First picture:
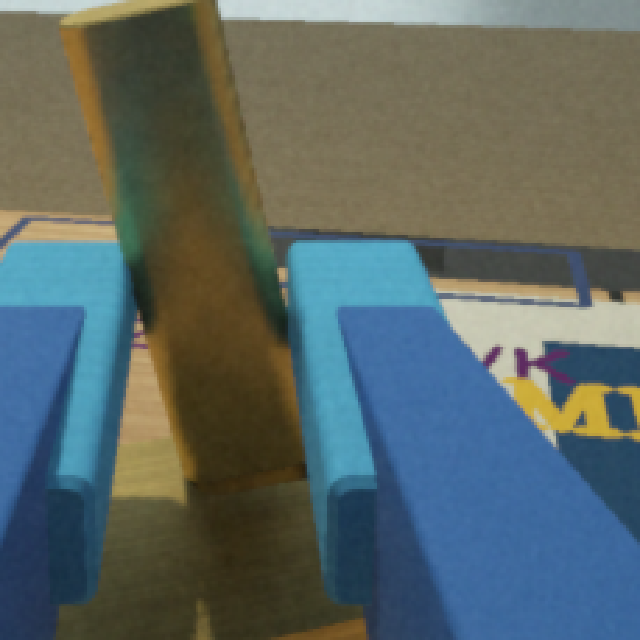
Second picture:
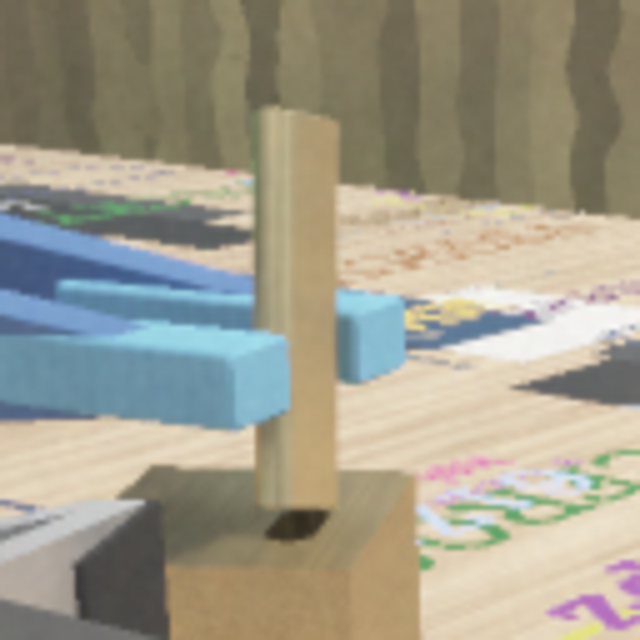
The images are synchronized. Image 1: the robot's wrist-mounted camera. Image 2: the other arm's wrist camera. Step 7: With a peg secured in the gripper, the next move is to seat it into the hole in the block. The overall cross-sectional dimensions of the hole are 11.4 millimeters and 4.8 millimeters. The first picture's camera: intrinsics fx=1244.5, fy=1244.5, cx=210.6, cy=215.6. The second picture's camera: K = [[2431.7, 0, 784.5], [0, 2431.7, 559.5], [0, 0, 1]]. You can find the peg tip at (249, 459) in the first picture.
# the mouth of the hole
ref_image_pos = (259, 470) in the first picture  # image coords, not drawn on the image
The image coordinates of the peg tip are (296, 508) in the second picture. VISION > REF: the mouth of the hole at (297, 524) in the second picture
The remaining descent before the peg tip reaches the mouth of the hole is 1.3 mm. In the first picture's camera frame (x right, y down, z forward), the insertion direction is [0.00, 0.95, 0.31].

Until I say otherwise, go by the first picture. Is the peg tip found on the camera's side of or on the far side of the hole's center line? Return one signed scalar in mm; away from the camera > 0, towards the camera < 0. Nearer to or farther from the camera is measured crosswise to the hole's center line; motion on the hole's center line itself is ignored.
-0.6

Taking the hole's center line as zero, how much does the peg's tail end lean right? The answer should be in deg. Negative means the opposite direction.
-12

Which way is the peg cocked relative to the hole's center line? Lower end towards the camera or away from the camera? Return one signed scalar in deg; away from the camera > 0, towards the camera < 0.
6

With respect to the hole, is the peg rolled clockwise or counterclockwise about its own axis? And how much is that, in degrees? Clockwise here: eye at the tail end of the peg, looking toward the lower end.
20° clockwise

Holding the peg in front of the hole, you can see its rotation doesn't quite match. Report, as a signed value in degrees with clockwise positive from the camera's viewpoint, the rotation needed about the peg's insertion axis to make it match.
-20 degrees

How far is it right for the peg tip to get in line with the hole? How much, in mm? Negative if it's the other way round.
0.7

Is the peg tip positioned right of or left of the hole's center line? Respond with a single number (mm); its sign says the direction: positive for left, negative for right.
0.7

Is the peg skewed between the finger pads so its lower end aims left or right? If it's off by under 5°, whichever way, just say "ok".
Right

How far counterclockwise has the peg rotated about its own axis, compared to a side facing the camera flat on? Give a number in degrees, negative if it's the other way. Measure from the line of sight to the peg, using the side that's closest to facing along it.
-6
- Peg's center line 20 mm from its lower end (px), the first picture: (192, 231)
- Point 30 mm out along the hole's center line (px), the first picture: (264, 96)
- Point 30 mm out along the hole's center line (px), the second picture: (283, 206)
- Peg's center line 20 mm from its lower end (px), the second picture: (295, 296)
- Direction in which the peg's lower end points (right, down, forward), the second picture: [-0.01, 1.00, 0.05]
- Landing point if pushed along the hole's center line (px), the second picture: (296, 521)
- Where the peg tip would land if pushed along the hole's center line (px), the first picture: (249, 474)

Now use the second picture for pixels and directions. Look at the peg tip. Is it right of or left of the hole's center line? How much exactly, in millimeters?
0.0 mm
